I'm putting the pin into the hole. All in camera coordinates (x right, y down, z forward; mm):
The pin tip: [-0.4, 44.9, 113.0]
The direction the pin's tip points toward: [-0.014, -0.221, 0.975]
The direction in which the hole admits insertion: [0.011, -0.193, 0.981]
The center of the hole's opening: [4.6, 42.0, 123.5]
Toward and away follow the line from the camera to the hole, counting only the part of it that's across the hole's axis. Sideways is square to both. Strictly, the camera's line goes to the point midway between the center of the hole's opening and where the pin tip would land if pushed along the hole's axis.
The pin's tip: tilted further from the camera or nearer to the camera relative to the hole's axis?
nearer

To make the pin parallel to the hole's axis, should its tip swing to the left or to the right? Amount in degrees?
1° right

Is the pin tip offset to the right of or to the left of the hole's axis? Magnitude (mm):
5 mm left

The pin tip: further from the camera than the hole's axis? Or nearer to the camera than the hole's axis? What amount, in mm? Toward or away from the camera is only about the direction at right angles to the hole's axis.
1 mm further
